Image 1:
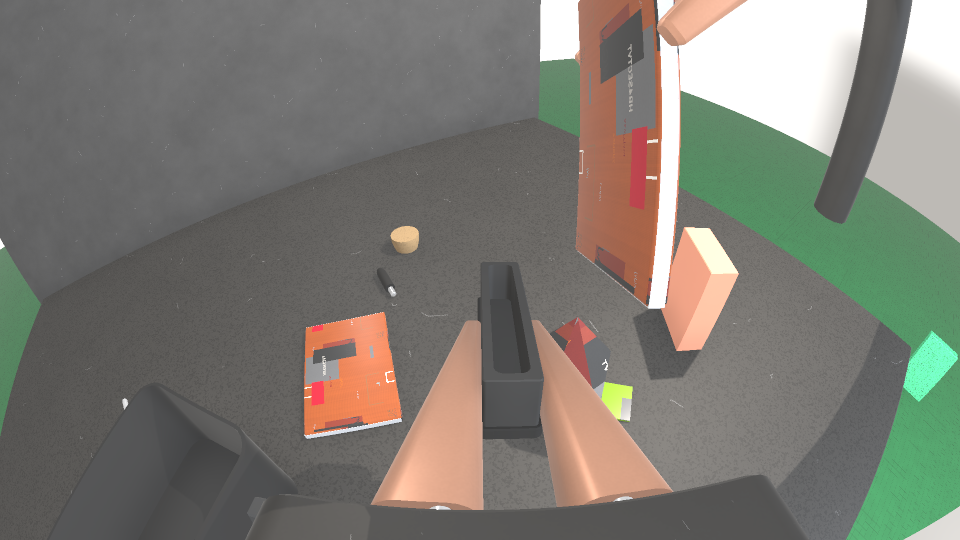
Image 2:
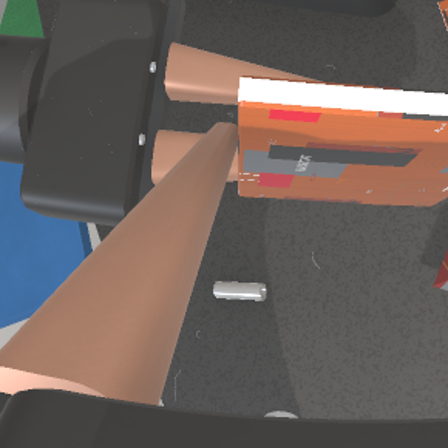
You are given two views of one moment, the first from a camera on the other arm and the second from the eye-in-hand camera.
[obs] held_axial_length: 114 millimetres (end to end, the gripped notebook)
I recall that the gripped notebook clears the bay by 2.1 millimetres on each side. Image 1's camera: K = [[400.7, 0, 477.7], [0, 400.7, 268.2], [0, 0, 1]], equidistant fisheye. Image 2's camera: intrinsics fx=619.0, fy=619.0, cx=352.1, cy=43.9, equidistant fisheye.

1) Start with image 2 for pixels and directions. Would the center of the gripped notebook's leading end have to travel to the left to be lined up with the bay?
no
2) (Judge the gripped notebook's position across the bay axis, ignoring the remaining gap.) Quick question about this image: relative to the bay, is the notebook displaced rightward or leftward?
It's displaced leftward.
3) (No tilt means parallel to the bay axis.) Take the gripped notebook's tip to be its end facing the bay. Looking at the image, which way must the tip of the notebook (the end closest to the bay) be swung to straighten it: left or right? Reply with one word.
right
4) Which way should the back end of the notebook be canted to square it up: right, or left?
It should be canted left.
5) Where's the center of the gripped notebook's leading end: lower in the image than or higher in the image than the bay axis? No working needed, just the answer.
lower
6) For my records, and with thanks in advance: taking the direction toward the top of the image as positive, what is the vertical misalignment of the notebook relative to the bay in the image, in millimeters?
-37 mm
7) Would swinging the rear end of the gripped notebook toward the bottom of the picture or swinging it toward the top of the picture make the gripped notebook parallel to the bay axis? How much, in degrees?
1° up
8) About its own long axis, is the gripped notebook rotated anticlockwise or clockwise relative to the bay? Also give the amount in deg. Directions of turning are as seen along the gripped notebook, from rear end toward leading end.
1° anticlockwise
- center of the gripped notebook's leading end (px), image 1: [610, 272]
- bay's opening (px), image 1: [504, 306]
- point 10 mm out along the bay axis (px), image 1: [505, 283]
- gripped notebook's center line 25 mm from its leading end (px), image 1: [615, 202]
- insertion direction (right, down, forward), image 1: [0.00, 0.91, 0.40]
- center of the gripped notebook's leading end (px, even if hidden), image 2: [337, 194]
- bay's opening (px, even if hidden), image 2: [359, 119]
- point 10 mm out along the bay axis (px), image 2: [360, 111]
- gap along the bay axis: 18 mm
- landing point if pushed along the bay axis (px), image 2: [338, 202]
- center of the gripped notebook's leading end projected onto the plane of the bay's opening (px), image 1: [604, 315]
